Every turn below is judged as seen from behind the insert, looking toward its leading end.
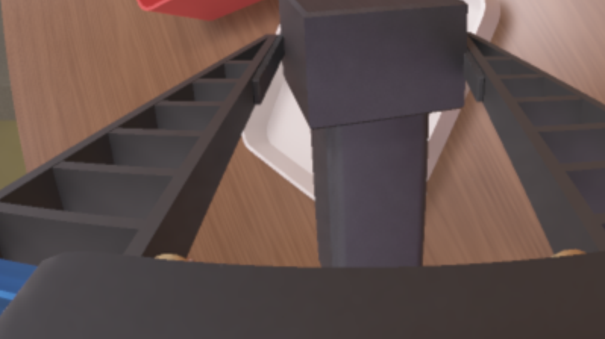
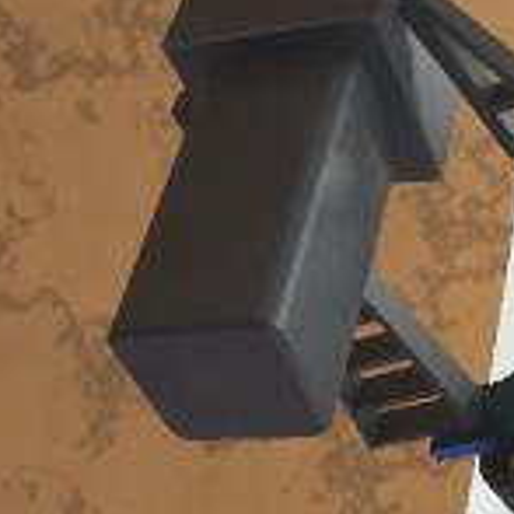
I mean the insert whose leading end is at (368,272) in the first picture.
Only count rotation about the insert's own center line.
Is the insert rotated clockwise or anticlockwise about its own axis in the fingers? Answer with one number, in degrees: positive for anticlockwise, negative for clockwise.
17
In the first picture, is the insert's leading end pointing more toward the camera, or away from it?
away
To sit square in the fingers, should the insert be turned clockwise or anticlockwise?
clockwise
